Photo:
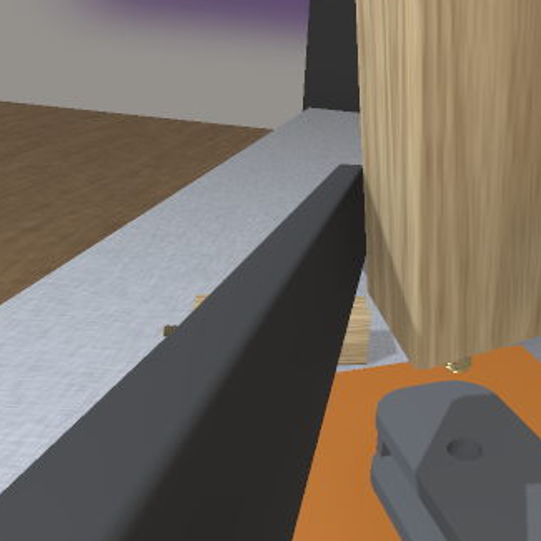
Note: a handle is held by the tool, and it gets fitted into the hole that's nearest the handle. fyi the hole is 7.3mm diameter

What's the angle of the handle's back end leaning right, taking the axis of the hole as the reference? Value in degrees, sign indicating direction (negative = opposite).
-5
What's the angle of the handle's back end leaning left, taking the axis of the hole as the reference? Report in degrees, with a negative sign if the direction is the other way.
5
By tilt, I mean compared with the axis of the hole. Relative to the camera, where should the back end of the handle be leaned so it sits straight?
Away from the camera
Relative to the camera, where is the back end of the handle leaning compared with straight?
Toward the camera
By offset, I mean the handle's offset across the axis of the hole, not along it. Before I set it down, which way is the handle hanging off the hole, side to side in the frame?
Left
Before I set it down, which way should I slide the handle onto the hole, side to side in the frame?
Right
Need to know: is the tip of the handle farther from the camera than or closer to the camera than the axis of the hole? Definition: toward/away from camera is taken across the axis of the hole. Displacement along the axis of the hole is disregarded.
Farther
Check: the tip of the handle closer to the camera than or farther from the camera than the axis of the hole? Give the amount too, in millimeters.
Farther, 2.4 mm
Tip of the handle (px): [457, 364]
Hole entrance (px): [465, 449]
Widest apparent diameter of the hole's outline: 36 px
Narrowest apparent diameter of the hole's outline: 22 px
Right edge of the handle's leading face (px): [471, 364]
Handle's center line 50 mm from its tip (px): [460, 128]
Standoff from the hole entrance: 17.1 mm
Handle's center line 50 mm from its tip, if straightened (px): [486, 117]
